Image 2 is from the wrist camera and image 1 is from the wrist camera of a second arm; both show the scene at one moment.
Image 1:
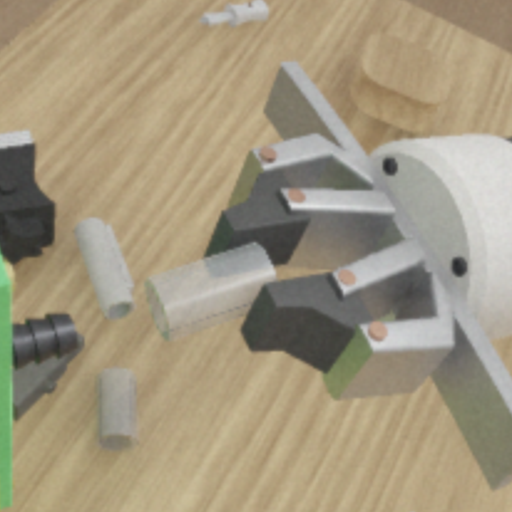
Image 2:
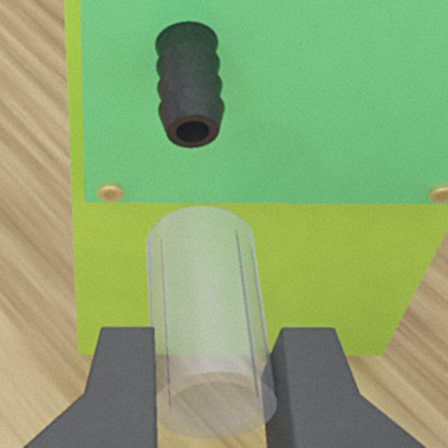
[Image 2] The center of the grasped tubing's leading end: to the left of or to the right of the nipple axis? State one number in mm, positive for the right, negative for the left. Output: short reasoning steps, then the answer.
Leading end at (199, 241), nipple at (192, 131)
Gap along the axis ≈ 20.8 mm
Pushed straight on, it lands at (191, 131)
Its miss has a component of 1.0 px to the left
Scale that way ≈ 6.25 px/mm
Offset = 1.0 / 6.25 = 0.2 mm
Answer: -0.2
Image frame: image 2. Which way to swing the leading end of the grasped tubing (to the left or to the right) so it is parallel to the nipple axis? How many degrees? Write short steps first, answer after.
Leading end at (199, 241)
20 mm back along its center line: (209, 354)
If it were straight, that would be at (208, 366)
The difference has a component of 2.4 px to the right
At about 7.51 px/mm, that's 2.4 / 7.51 = 0.3 mm
Its tail end leans asin(0.3 / 20) = 1° that way, so its leading end points to the left
Answer: 1° right
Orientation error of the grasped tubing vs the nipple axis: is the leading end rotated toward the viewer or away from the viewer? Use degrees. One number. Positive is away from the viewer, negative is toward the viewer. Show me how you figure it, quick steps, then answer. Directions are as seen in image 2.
Leading end at (199, 241)
20 mm back along its center line: (209, 354)
If it were straight, that would be at (208, 366)
The difference has a component of 9.9 px toward the viewer
At about 3.32 px/mm, that's 9.9 / 3.32 = 3.0 mm
Its tail end leans asin(3.0 / 20) = 9° that way, so its leading end points away from the viewer
Answer: 9
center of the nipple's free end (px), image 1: (71, 331)
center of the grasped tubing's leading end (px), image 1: (156, 310)
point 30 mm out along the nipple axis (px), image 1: (191, 300)
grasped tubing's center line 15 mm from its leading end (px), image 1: (215, 290)
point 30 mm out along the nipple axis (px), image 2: (204, 295)
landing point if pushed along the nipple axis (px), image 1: (72, 331)
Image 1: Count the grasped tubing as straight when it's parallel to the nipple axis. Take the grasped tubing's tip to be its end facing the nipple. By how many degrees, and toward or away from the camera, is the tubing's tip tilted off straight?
7 degrees, away from the camera.
